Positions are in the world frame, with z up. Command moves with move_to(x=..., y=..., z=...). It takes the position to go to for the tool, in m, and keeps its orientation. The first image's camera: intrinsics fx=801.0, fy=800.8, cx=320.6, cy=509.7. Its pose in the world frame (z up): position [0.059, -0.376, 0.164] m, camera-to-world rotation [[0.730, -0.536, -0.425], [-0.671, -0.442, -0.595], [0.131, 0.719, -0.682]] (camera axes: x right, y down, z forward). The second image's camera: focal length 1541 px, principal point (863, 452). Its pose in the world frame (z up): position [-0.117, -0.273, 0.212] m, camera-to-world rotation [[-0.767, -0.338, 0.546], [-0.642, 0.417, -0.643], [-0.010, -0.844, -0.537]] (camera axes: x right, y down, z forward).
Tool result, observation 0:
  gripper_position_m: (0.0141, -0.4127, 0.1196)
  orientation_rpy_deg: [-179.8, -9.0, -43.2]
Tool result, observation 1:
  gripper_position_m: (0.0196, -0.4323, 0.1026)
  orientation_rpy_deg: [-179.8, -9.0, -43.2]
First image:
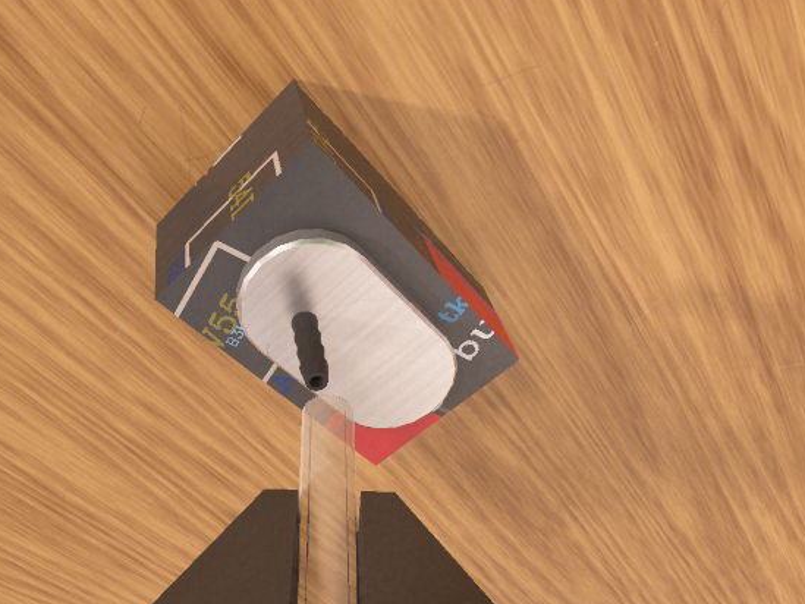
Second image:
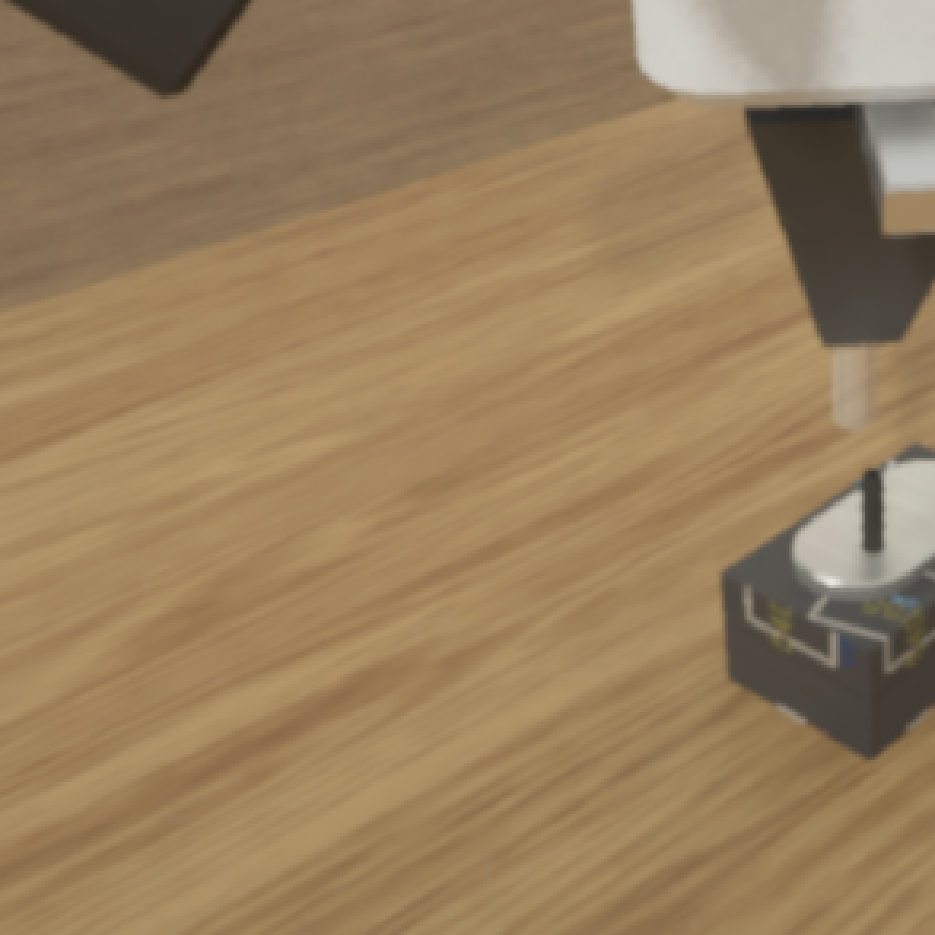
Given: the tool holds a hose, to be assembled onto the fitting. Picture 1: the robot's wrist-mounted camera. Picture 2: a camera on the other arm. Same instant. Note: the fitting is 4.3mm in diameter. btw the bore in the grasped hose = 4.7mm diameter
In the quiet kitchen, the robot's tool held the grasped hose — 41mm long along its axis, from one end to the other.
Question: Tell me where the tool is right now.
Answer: (0.0196, -0.4323, 0.1026)

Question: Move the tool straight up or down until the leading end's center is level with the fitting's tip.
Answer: move_to(x=0.0196, y=-0.4323, z=0.0920)

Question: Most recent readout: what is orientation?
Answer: [-179.8, -9.0, -43.2]
